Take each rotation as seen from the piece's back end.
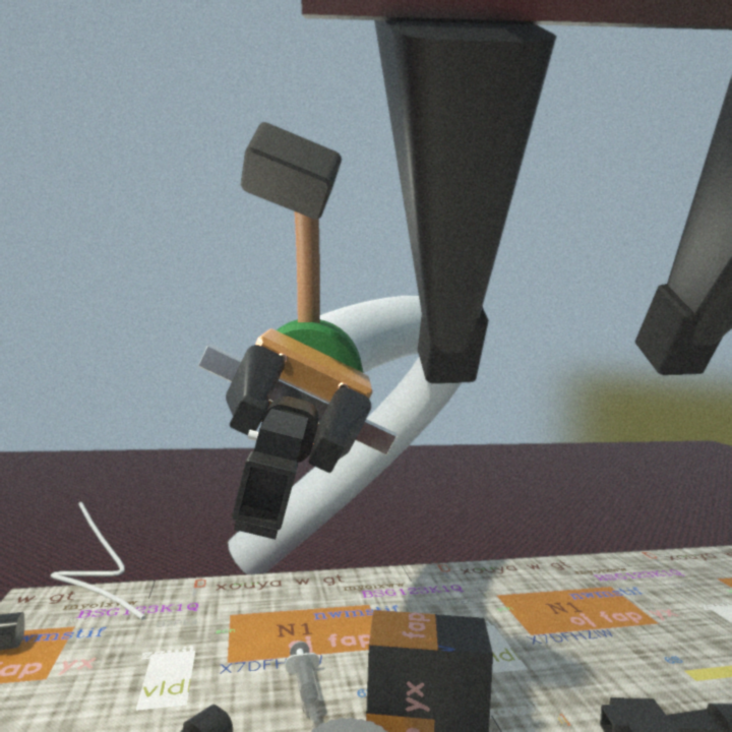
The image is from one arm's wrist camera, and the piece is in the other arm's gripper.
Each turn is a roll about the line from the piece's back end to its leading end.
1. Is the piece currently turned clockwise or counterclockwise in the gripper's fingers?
Clockwise
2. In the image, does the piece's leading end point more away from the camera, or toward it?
Toward
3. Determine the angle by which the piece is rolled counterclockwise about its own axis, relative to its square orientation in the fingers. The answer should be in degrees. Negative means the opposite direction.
-11
